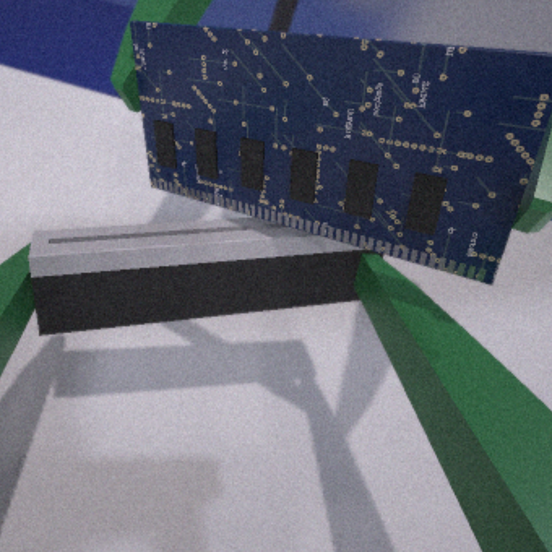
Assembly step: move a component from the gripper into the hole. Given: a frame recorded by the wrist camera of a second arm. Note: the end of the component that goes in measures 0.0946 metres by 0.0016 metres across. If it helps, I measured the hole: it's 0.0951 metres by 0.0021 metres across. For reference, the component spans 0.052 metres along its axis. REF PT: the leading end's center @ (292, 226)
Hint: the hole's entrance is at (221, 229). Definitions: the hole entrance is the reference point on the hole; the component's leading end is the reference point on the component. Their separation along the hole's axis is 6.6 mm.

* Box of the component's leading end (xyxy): [157, 186, 480, 282]
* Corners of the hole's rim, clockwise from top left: (56, 238), (362, 217), (365, 221), (55, 243)
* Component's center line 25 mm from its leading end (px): (296, 144)
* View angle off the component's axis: 54°
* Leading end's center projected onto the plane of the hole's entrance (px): (288, 245)
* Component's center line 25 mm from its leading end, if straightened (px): (308, 143)

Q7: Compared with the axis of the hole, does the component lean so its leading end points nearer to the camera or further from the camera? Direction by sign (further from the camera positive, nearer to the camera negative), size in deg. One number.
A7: 2

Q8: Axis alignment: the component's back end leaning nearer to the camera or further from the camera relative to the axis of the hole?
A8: Nearer

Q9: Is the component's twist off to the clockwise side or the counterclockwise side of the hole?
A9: clockwise

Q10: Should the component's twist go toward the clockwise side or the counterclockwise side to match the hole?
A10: counterclockwise

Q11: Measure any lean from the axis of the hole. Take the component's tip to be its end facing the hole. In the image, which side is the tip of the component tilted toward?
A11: Right

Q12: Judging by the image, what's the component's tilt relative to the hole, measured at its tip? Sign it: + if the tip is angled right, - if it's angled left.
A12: 7°

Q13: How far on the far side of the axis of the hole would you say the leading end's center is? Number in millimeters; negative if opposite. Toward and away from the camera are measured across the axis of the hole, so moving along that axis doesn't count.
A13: -2.3
